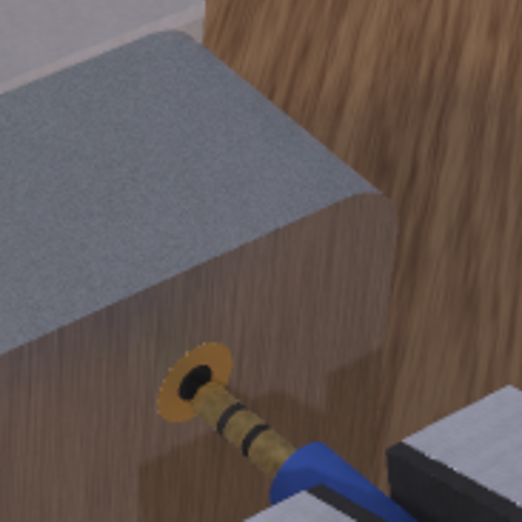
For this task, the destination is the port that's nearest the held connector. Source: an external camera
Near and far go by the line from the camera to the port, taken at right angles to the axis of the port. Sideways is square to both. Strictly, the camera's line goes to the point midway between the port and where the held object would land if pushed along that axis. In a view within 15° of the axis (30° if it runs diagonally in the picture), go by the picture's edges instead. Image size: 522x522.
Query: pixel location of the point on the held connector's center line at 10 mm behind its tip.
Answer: (271, 453)
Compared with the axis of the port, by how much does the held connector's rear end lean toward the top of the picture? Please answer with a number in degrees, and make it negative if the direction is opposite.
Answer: +2
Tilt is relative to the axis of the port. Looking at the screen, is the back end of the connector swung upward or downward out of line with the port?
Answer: upward
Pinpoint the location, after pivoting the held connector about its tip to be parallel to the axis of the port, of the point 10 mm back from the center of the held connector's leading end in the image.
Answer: (267, 455)
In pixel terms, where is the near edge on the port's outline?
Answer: (186, 374)
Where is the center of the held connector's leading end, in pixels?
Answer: (202, 394)
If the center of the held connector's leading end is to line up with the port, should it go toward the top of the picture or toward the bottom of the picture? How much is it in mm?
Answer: 0 mm
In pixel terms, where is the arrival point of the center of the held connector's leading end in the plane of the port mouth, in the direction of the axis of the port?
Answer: (194, 387)
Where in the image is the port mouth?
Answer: (195, 382)
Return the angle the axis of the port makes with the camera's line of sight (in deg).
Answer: 55°
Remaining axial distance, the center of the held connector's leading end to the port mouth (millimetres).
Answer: 1 mm
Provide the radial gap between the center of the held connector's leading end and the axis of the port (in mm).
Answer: 1 mm
